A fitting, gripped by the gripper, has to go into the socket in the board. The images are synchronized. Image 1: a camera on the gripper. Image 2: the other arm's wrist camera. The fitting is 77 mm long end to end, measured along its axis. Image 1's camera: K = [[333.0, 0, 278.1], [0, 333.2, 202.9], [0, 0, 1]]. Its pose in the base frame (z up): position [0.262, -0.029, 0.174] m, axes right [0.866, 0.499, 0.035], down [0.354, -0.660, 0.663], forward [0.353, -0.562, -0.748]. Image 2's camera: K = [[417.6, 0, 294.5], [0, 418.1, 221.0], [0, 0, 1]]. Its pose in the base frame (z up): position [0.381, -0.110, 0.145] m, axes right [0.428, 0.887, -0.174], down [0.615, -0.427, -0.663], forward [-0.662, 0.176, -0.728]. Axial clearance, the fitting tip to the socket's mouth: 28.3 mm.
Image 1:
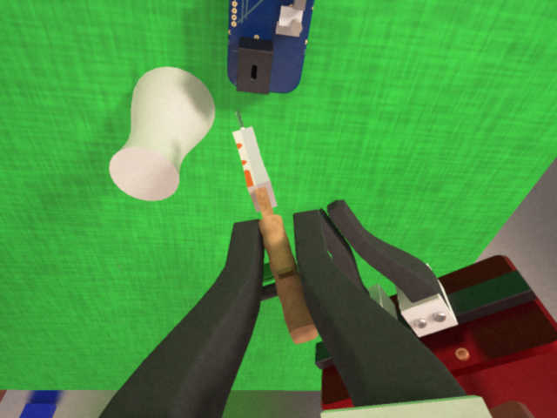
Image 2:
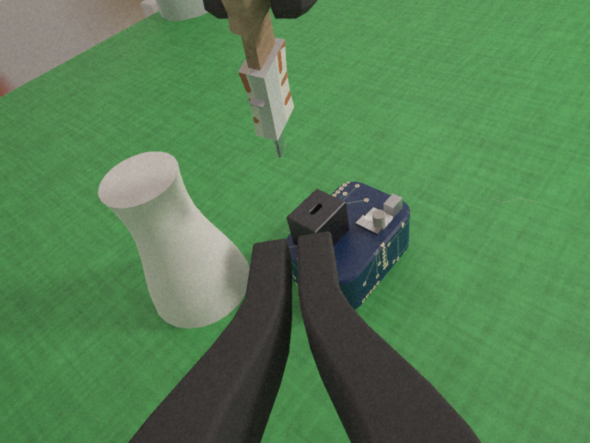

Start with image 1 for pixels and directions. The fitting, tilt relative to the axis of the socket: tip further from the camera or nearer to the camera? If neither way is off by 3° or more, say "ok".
Nearer
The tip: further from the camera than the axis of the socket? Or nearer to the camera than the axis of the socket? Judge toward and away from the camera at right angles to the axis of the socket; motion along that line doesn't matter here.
Further
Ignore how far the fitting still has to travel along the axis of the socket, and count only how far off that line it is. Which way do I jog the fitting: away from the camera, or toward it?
toward
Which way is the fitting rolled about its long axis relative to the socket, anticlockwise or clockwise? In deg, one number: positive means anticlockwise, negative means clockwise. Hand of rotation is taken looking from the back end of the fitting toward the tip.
18
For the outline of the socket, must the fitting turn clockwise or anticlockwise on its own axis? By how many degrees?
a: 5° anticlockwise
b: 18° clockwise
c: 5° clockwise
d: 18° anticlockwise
b
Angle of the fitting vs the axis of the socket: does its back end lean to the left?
No
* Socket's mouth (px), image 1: (254,72)
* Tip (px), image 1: (238,115)
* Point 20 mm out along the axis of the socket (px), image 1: (253,93)
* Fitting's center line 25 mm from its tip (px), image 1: (253,165)
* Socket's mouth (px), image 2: (315,208)
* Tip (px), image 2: (281,151)
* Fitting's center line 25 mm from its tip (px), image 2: (269,94)
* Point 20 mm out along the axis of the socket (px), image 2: (307,166)
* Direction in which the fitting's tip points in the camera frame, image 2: [0.09, 0.43, 0.90]
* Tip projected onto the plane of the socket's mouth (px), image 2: (297,213)
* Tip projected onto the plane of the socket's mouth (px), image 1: (242,84)
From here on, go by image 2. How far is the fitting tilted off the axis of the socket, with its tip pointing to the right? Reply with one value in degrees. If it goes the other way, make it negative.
-2
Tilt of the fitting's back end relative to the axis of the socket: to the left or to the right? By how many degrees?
Right, 2°
